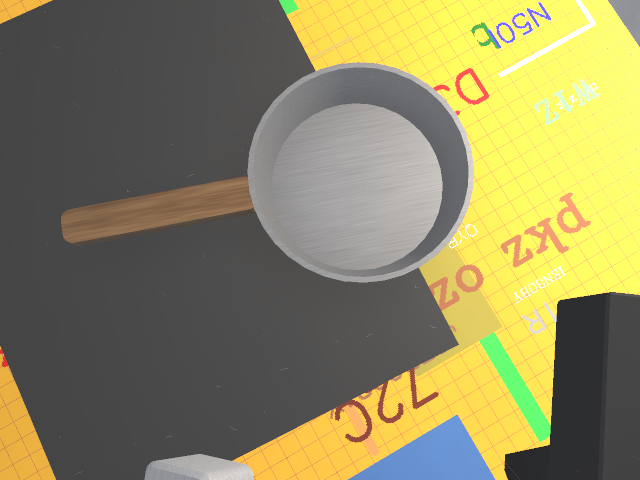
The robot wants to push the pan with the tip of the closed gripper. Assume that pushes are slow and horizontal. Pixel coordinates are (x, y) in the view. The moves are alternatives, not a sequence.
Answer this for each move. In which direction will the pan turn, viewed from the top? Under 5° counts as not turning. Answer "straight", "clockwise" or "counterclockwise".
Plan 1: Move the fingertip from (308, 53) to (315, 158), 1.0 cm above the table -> counterclockwise
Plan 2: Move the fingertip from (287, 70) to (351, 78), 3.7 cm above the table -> clockwise
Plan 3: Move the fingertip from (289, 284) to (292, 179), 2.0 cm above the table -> clockwise
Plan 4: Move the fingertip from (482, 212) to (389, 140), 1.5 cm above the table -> counterclockwise
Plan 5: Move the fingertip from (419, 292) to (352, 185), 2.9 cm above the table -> straight
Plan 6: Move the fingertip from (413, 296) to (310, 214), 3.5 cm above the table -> clockwise
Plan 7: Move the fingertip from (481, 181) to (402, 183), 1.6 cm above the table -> straight
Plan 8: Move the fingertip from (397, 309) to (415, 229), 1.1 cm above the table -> counterclockwise
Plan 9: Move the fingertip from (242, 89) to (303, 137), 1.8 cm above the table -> straight
